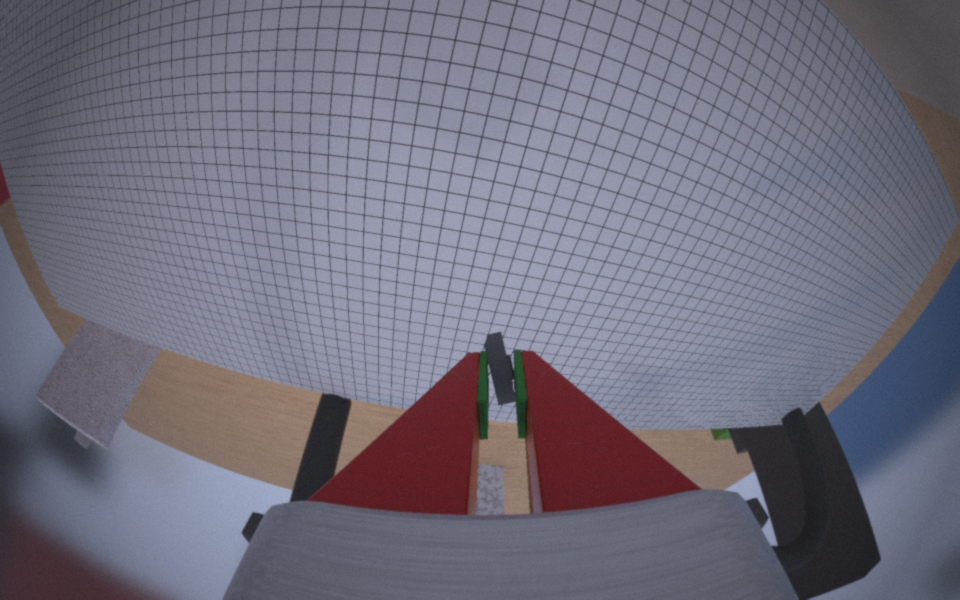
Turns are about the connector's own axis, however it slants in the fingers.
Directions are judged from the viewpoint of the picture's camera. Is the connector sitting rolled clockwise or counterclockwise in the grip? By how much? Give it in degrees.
Counterclockwise, 11°

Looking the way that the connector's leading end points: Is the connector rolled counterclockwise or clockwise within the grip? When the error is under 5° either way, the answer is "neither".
Counterclockwise

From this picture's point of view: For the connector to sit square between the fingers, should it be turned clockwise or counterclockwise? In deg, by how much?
Clockwise, 11°
